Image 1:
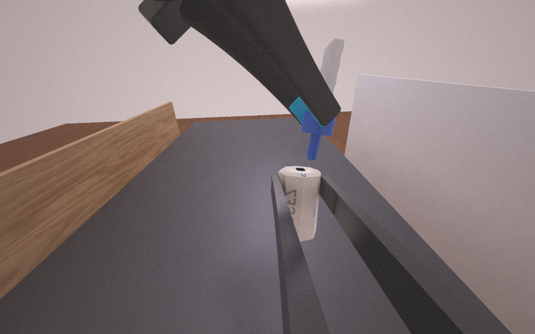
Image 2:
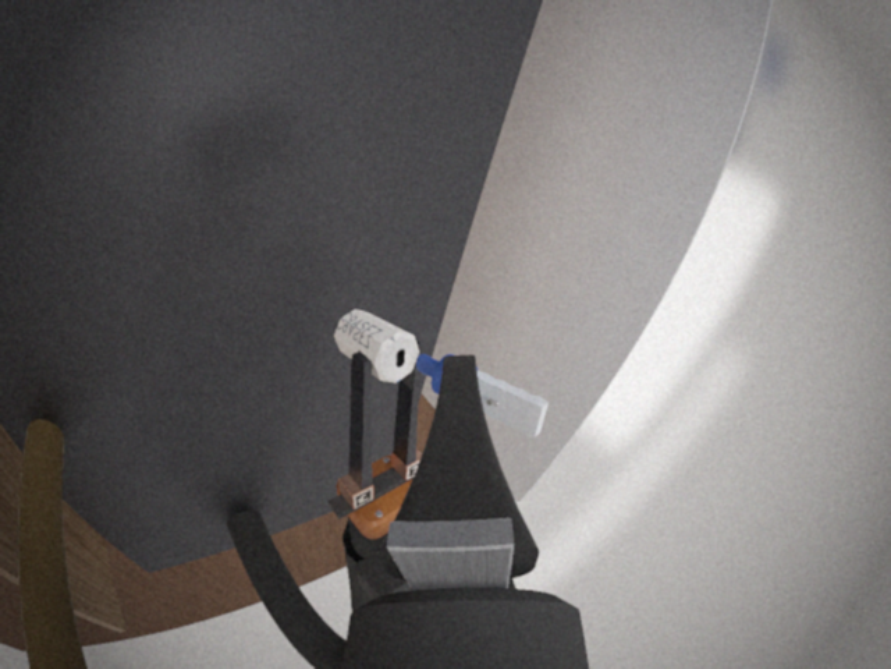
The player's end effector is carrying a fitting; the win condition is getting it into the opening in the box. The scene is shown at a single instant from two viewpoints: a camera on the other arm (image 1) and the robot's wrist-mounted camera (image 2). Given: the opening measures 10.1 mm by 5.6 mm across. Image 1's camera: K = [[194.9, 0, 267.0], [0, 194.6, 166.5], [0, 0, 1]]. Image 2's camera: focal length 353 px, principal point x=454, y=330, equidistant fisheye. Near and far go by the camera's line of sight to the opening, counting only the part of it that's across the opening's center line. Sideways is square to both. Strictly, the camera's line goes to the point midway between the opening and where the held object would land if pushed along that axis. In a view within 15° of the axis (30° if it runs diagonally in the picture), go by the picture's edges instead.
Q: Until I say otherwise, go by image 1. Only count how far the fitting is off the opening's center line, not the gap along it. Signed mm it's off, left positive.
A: -6.4 mm
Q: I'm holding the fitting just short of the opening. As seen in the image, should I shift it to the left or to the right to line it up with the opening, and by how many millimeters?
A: To the left, 6.4 mm
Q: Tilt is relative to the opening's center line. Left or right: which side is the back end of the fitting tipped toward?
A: Right
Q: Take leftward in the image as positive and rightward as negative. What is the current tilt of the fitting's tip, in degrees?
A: 6.8°
